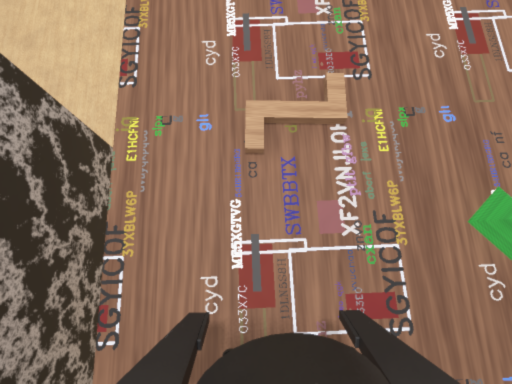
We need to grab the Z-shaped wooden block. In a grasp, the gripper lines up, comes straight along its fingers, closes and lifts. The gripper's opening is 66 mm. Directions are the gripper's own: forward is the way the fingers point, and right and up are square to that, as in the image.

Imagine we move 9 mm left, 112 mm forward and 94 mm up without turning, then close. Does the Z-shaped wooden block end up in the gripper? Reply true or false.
true
